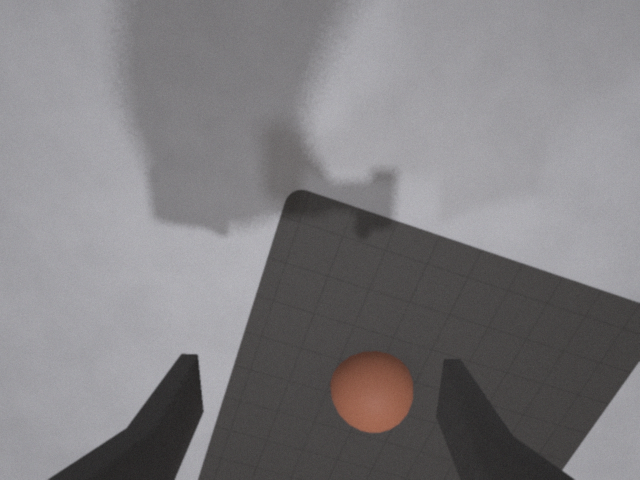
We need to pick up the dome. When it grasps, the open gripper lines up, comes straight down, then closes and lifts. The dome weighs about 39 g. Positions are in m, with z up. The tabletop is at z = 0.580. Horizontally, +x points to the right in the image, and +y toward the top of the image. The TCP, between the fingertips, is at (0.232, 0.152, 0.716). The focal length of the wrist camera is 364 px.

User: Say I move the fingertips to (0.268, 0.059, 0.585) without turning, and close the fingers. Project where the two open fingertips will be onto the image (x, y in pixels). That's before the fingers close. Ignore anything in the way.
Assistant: (318, 369) and (421, 371)

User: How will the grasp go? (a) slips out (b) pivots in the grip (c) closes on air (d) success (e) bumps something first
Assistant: d
